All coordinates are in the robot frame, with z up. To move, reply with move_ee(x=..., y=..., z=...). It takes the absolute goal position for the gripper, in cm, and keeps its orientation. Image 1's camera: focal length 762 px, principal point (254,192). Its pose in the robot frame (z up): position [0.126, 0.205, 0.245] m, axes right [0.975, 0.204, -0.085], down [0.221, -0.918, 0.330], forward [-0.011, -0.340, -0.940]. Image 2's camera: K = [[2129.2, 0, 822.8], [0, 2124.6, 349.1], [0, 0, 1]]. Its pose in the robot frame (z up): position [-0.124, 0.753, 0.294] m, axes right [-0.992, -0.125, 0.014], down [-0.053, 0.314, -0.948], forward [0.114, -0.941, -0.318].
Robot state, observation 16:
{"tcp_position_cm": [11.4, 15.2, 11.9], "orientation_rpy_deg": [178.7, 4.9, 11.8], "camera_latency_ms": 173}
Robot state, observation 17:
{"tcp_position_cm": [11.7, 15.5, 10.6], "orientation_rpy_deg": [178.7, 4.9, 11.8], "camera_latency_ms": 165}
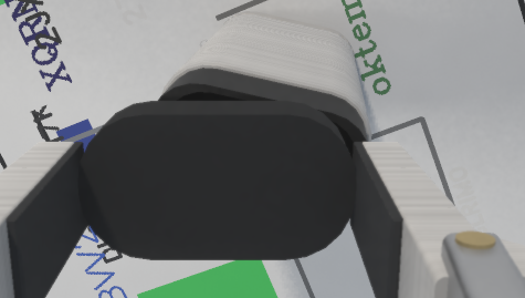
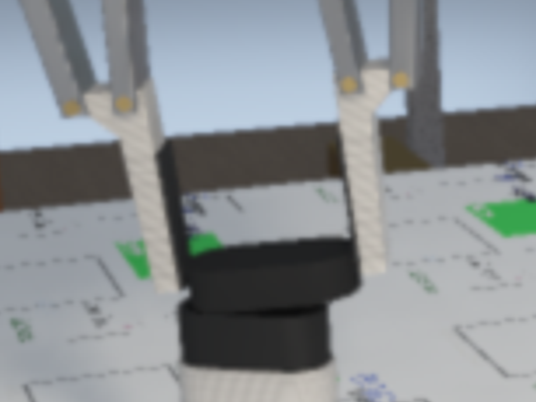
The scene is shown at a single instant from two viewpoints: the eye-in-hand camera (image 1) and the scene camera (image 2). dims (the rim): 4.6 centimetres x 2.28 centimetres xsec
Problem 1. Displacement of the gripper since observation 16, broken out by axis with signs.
[0.3, 0.3, -1.3]
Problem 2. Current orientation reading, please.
[178.7, 4.9, 11.8]
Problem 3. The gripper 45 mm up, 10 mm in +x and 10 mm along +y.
move_ee(x=12.7, y=16.5, z=15.1)
